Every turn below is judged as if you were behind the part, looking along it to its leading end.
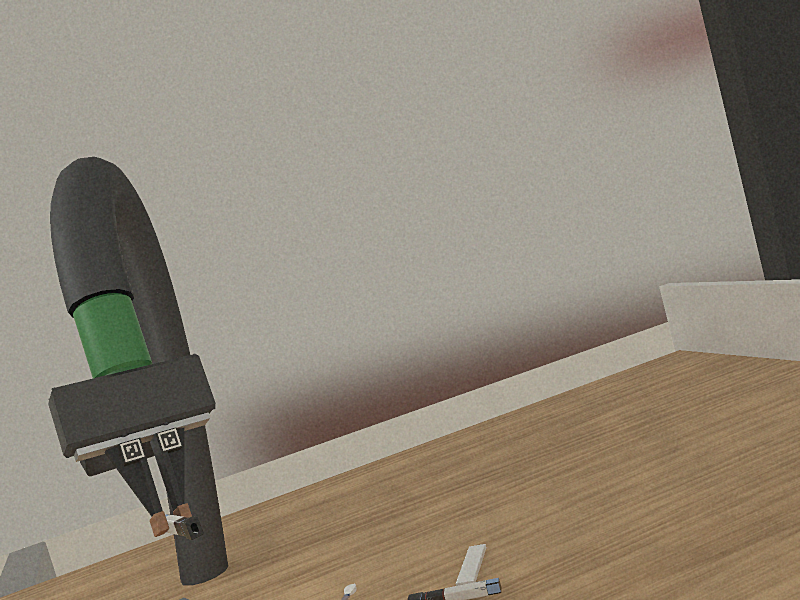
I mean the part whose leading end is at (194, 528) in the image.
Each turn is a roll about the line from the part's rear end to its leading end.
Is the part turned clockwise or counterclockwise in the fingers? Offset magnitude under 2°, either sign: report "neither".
Clockwise
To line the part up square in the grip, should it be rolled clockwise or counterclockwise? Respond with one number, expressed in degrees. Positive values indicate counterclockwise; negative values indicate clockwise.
7
